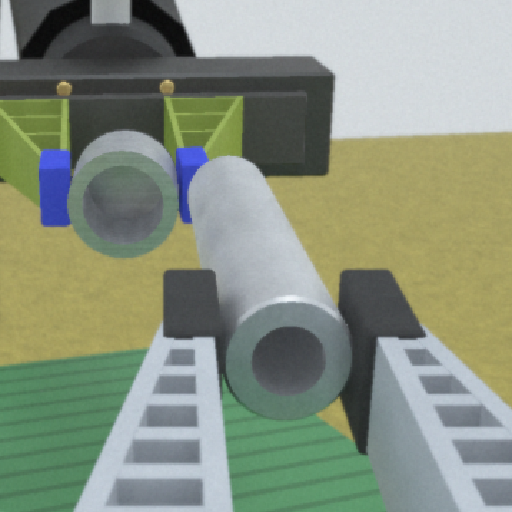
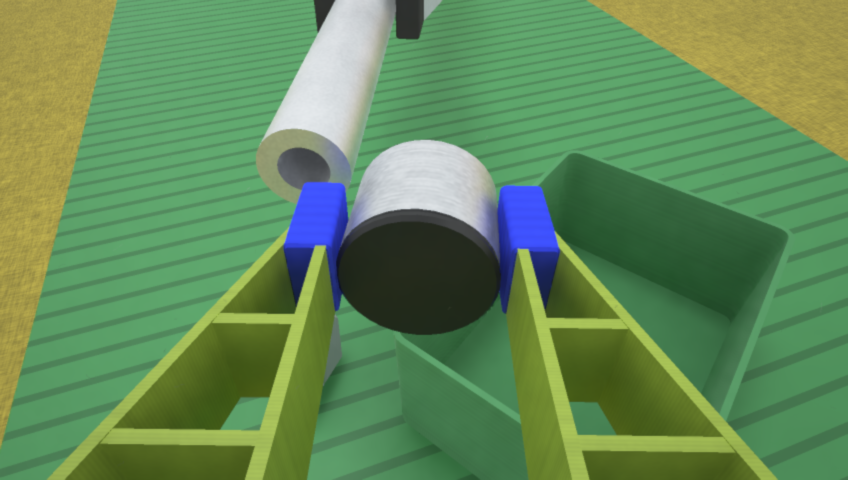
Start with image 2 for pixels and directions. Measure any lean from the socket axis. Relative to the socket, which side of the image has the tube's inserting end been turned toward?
Right
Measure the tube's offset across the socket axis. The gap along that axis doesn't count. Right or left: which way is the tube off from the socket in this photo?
It's off to the left.
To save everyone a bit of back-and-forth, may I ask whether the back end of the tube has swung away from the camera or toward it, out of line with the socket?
Toward
